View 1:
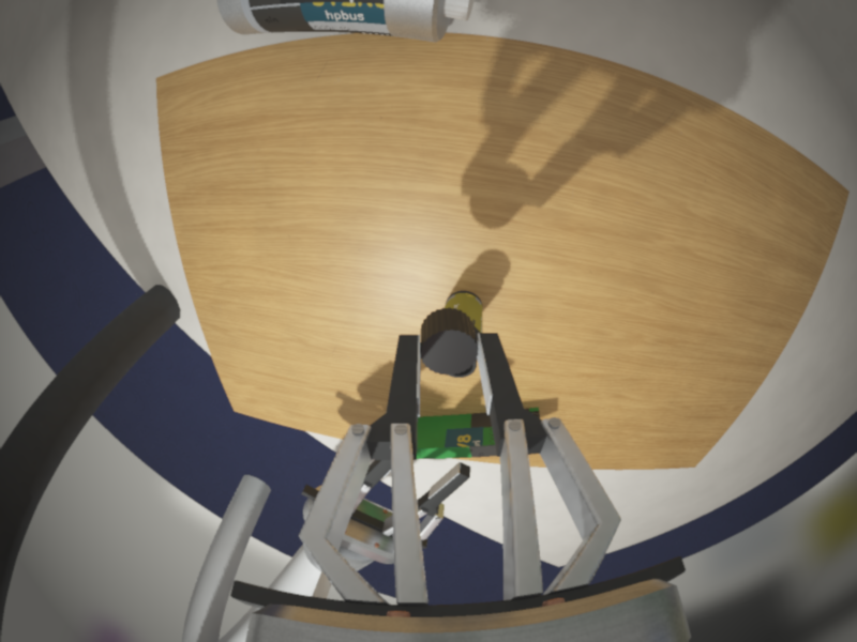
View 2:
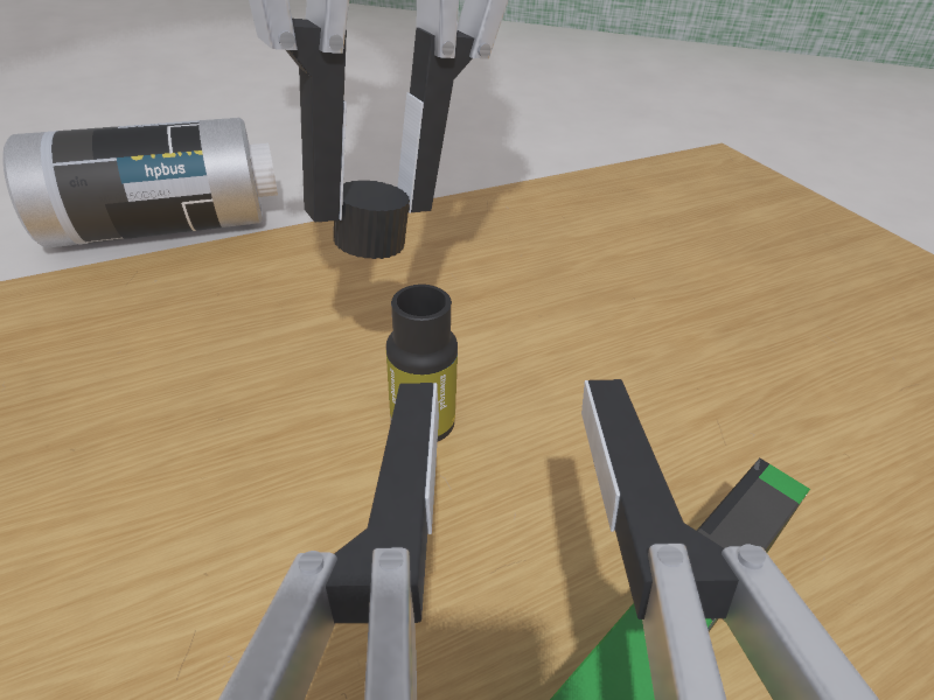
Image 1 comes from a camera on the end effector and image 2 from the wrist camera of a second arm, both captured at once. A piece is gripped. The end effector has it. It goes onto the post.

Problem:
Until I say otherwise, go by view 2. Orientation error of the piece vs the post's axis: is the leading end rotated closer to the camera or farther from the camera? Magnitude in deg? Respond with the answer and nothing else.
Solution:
closer, 4 degrees
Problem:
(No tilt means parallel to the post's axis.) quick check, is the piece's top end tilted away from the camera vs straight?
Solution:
yes
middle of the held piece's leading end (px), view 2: (369, 241)
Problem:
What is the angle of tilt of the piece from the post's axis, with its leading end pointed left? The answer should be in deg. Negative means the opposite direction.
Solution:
7
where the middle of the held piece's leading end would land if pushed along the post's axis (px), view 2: (370, 263)
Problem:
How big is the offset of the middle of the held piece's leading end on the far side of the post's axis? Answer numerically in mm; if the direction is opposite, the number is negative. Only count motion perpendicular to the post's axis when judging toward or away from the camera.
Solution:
27
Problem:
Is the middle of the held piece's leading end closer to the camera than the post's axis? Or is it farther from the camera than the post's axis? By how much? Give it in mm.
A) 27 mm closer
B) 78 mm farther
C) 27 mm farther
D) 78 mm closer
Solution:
C
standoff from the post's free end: 10 mm
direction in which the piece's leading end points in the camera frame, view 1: [0.00, -0.54, 0.84]
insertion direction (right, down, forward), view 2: [-0.04, 0.75, 0.66]
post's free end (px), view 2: (421, 300)
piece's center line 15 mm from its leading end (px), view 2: (371, 206)
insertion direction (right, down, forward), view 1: [0.15, -0.54, 0.83]
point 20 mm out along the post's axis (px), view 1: (455, 387)
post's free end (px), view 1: (457, 364)
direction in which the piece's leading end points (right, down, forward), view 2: [-0.16, 0.79, 0.59]
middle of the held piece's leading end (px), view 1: (447, 330)
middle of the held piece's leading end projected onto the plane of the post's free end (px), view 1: (448, 319)
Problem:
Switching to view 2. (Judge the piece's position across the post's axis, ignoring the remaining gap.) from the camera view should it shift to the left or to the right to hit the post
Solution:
to the right
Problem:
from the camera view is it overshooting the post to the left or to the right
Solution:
to the left
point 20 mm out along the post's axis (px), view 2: (420, 255)
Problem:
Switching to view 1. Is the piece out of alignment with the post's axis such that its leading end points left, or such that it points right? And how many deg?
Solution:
left, 8 degrees
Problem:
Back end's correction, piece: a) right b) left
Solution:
b
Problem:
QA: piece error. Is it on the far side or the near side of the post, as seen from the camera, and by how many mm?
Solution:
Near side, 32 mm
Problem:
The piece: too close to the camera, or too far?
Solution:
Too close
